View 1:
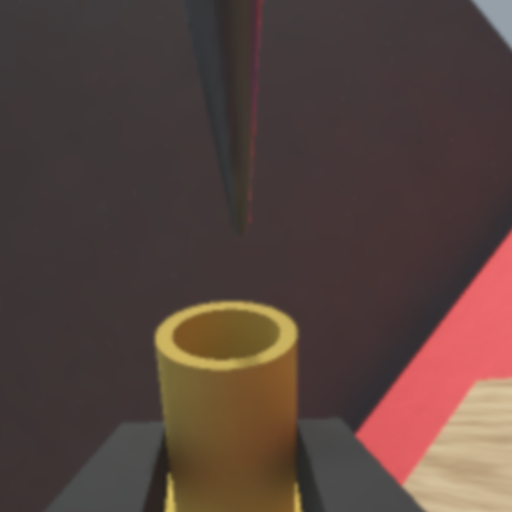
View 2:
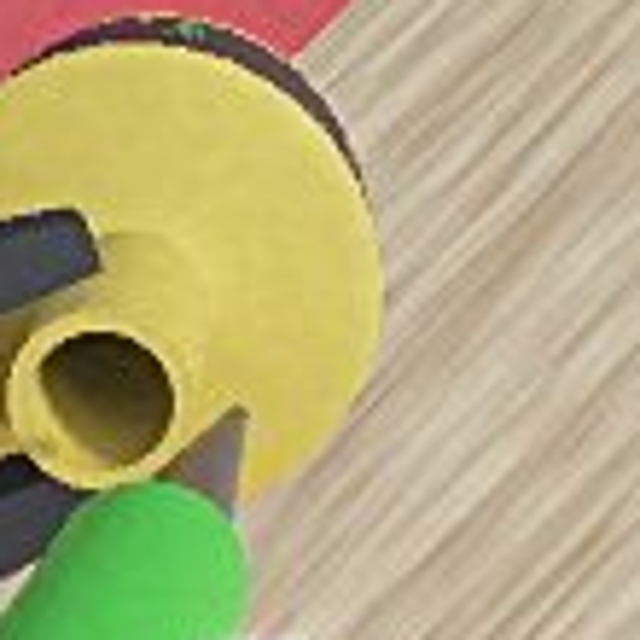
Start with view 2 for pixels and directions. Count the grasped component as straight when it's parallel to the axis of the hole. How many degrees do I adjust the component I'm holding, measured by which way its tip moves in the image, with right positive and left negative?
-8°

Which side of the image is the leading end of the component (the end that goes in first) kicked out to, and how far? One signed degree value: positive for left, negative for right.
-8°

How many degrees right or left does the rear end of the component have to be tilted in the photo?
8° right.

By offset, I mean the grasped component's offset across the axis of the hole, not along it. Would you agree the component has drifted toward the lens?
Yes

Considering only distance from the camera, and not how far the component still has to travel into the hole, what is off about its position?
It is too close to the camera

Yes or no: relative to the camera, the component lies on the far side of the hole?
No

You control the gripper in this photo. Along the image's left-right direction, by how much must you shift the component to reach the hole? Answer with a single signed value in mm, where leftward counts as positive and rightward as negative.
+14 mm

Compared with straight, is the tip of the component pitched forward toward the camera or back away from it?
The tip is pitched forward toward the camera.

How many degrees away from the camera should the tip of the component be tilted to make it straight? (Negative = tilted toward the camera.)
2°
